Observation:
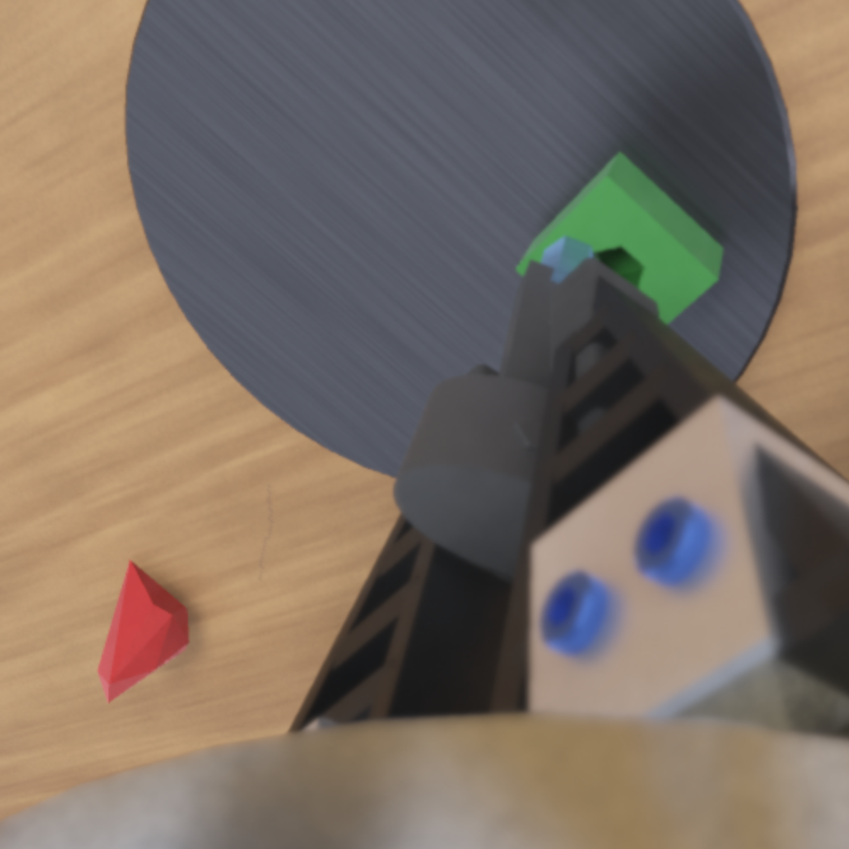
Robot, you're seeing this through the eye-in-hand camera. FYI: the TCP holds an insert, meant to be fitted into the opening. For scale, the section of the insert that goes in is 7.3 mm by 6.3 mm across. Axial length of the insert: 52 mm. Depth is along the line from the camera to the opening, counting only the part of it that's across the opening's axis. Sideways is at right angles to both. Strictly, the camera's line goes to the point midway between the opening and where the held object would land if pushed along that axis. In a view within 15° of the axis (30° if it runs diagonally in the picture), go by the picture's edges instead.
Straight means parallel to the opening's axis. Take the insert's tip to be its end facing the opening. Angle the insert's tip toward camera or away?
away
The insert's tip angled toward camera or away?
toward
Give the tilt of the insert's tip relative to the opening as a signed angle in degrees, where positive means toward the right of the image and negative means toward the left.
-6°
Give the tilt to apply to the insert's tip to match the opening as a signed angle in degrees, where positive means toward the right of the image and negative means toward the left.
+6°
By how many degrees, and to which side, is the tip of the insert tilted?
6° to the left
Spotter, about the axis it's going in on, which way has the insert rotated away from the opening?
Counterclockwise
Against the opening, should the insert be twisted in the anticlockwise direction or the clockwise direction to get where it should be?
clockwise
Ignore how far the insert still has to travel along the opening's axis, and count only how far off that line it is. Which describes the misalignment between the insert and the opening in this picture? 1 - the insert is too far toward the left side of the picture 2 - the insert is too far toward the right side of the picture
1
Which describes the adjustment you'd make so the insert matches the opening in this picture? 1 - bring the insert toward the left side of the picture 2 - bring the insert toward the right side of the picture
2
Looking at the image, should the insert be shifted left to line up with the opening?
No
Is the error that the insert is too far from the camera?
No
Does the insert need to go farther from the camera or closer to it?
Farther from the camera, by 2.4 mm.
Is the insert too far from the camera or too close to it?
Too close to the camera, by 2.4 mm.
